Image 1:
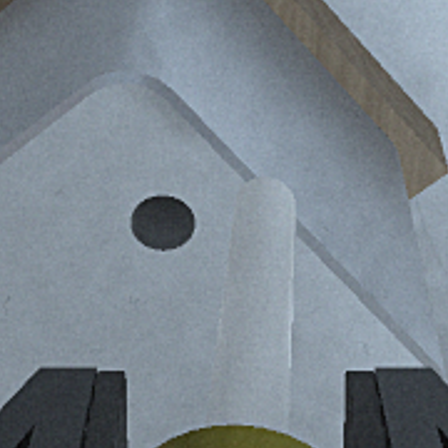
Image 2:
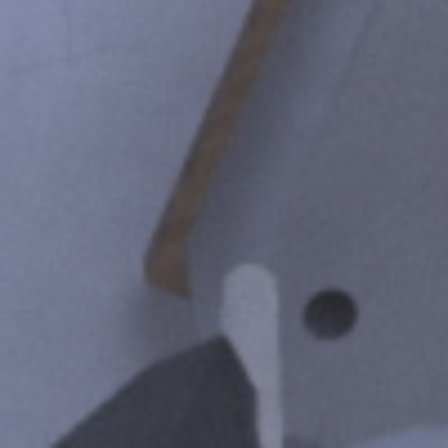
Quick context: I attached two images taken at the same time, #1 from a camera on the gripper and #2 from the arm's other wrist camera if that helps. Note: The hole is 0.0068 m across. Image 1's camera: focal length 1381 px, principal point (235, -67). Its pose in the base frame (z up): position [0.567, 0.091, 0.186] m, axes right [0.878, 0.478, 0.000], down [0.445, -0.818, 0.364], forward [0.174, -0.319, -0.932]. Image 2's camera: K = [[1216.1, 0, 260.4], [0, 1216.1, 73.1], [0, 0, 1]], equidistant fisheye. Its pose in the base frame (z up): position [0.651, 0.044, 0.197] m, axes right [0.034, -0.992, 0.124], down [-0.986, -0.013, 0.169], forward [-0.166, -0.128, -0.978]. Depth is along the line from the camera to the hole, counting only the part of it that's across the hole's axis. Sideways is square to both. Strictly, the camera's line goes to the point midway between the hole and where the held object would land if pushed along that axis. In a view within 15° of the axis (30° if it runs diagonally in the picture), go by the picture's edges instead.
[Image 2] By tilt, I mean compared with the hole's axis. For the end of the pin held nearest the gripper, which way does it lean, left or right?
left
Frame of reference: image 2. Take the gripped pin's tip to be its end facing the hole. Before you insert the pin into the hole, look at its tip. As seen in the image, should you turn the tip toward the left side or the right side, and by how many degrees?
The left side, 9 degrees
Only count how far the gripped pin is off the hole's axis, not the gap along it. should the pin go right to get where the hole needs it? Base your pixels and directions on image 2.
yes
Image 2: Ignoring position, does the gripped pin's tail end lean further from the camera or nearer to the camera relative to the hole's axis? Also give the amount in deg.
Further, 4°
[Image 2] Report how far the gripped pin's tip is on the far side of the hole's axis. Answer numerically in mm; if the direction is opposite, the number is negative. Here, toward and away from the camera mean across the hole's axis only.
-9.9
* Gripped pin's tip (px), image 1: (265, 203)
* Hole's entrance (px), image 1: (162, 223)
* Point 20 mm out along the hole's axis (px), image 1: (152, 346)
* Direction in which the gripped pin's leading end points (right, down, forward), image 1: [0.05, -0.21, 0.98]
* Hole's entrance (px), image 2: (330, 315)
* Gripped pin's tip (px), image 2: (250, 286)
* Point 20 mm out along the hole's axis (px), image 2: (364, 383)
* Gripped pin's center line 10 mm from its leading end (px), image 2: (249, 329)
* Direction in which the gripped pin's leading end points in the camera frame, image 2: [-0.01, -0.29, 0.96]
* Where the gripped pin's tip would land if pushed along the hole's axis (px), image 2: (243, 268)
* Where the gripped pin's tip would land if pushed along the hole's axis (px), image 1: (263, 169)
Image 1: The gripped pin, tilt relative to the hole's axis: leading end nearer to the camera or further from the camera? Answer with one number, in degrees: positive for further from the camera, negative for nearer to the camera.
9
